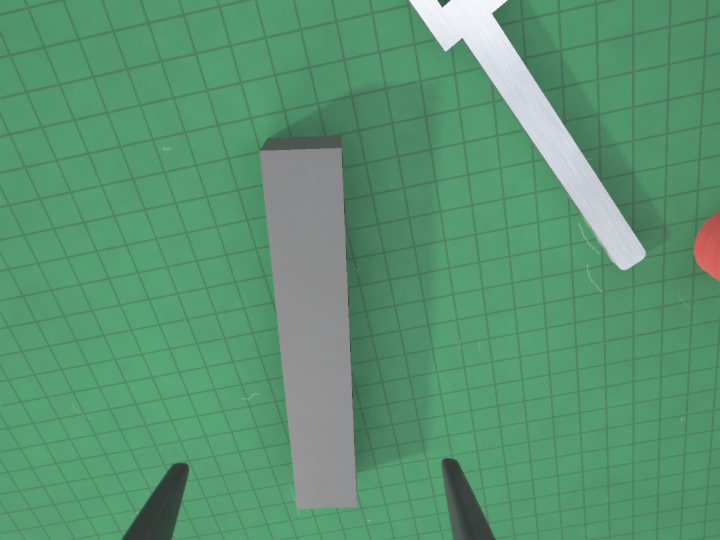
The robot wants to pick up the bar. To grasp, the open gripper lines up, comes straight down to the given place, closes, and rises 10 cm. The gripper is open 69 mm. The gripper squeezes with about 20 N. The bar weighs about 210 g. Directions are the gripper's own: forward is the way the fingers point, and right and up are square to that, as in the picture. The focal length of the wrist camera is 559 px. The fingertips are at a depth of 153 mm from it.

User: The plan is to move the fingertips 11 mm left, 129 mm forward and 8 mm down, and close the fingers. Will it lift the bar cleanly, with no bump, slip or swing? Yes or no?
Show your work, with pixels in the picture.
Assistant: Open fingertips: [237, 284] and [377, 283]
Their height above the table: 33 mm
Way in: clear.
Between the pads: nothing. They close 5 mm short of it.
Answer: No

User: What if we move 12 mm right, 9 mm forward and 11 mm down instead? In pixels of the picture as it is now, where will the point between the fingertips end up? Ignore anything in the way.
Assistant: [360, 472]

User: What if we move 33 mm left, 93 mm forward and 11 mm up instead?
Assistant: [245, 280]

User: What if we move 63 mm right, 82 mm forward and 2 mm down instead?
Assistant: [480, 319]

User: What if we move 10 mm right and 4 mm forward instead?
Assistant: [352, 454]

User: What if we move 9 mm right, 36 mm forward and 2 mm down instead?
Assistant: [349, 390]

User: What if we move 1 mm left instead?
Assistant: [311, 465]

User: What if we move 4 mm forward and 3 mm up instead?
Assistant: [316, 447]

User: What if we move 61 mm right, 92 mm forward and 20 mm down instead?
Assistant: [466, 344]
